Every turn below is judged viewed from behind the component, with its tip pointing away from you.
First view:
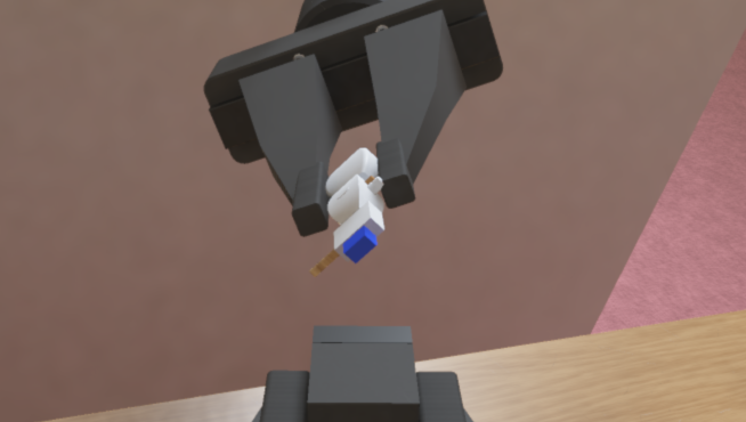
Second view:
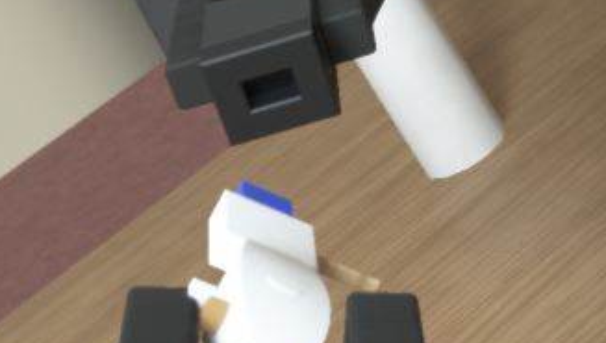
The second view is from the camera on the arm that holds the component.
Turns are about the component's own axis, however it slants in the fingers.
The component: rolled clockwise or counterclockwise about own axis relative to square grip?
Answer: clockwise
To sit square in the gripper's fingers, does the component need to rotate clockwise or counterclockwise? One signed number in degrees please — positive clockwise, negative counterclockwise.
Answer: -25
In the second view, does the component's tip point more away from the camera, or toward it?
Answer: away
